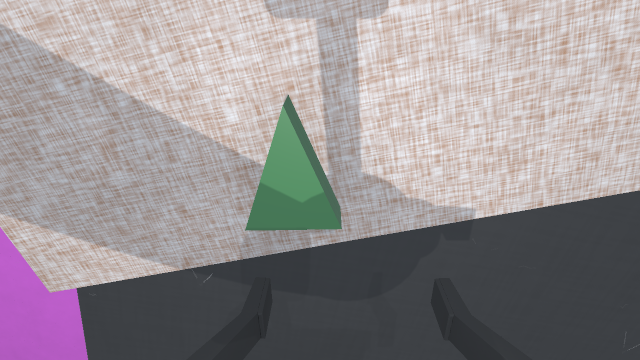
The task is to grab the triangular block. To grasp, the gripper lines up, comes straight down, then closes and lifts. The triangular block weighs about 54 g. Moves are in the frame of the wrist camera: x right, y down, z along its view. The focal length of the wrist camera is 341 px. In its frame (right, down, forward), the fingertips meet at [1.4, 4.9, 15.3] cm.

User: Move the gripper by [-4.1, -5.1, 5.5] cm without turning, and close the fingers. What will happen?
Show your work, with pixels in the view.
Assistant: Open fingertips: [218, 176] and [335, 176]
Their height above the table: 1.2 cm
Way in: clear.
The fingers overlap it by 1.4 cm from their tips.
Width at the pads: 4.0 cm
Once gripped, the pads press on it about 20° from head-on.
Weight: about 54 g
Center of mass: [292, 182], 0.4 cm horizontally from the middle of where it's gripped
The pads can hold that.
Answer: It's held firmly, and lifts cleanly.

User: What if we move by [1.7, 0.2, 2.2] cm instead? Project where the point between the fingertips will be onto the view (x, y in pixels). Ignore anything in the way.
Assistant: [380, 279]

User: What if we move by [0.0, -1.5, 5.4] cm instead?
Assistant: [343, 236]

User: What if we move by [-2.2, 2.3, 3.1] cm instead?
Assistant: [305, 313]

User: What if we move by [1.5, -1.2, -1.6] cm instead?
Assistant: [392, 272]

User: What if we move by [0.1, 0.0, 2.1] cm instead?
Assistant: [350, 276]

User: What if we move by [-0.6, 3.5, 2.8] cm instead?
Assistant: [334, 338]

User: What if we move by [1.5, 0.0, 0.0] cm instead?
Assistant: [385, 289]

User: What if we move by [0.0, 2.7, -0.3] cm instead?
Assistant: [352, 353]
